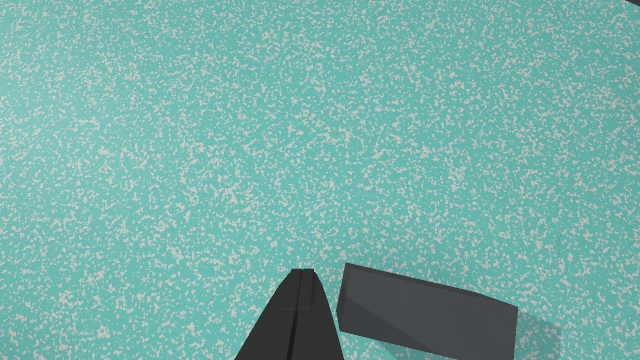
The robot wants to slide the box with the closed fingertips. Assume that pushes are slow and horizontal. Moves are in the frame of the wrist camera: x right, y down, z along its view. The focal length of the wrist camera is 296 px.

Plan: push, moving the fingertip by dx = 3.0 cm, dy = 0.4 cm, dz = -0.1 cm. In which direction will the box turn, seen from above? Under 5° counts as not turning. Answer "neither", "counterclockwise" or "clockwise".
neither
